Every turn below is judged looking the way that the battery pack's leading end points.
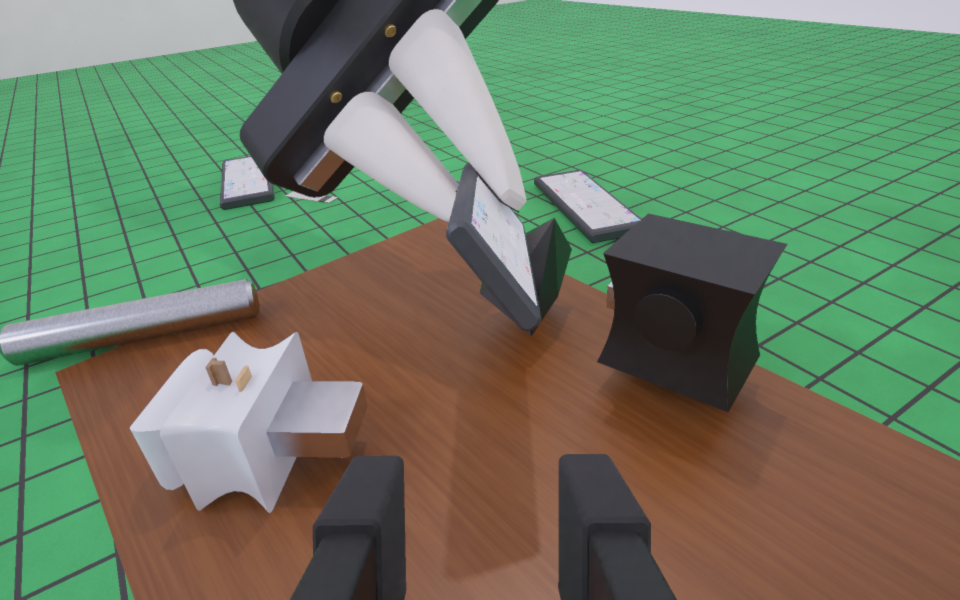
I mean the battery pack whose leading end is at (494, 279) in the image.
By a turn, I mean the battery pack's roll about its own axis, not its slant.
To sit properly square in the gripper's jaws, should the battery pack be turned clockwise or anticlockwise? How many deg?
9° clockwise
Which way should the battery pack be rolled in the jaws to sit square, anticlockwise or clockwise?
Clockwise
